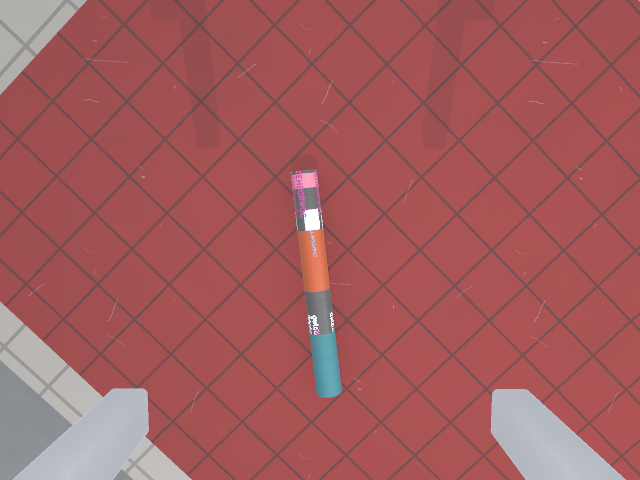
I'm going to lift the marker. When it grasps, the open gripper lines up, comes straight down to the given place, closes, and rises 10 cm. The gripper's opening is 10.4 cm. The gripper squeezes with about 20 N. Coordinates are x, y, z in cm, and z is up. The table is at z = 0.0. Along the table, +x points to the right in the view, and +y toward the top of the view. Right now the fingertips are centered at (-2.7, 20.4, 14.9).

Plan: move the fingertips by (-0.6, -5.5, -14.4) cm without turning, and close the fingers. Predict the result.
It's held firmly, and lifts cleanly.

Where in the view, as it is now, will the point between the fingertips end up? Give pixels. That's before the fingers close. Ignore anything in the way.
(310, 386)
